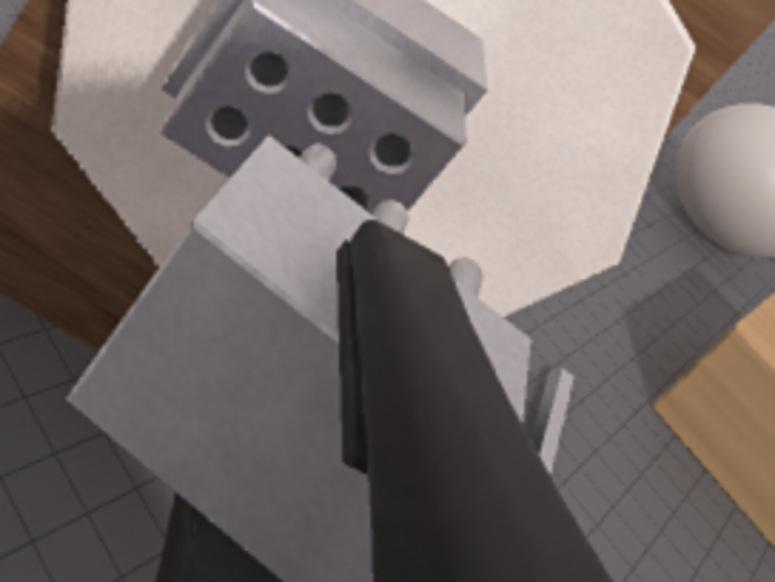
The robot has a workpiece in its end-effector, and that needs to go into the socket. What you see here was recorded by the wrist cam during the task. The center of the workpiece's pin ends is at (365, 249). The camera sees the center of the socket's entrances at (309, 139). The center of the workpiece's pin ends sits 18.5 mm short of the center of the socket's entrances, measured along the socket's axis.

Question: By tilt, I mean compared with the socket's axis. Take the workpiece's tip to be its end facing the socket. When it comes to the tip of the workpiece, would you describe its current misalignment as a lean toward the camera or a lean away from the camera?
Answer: Away

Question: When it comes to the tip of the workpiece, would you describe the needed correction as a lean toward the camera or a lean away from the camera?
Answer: Toward

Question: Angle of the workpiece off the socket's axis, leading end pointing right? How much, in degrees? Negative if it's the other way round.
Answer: 10
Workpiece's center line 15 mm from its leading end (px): (323, 339)
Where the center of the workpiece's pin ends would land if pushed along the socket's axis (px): (377, 144)
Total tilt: 12°
